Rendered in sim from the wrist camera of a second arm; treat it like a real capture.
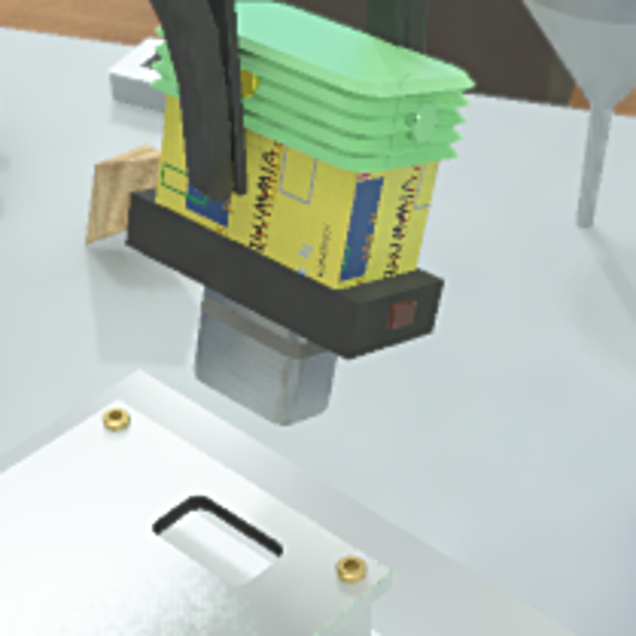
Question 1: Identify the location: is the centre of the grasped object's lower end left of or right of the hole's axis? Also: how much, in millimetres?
Right, 9.7 mm

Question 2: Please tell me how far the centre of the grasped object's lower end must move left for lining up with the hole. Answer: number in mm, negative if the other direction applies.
9.7

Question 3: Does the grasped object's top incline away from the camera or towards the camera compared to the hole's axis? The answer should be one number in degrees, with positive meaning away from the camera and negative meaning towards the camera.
13

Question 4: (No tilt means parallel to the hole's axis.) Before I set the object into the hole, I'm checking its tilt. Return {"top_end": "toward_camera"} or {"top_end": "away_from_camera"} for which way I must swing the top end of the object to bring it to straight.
{"top_end": "toward_camera"}

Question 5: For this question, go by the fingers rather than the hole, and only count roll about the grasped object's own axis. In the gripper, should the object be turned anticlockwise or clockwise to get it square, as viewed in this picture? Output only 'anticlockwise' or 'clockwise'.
clockwise

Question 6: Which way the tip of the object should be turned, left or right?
It should be turned to the right.

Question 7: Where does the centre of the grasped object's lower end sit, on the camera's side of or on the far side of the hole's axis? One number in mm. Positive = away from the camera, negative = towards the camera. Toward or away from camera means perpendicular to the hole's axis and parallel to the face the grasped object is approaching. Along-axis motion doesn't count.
9.6
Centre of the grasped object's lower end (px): (259, 393)
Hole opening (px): (216, 538)
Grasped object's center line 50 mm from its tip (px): (304, 111)
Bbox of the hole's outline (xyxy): [144, 489, 290, 590]
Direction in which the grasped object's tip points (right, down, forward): [-0.18, 0.82, 0.54]
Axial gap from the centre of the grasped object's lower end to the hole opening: 26.2 mm
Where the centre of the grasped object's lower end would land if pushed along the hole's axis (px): (265, 500)
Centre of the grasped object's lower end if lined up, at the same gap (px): (207, 431)
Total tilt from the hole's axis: 17°
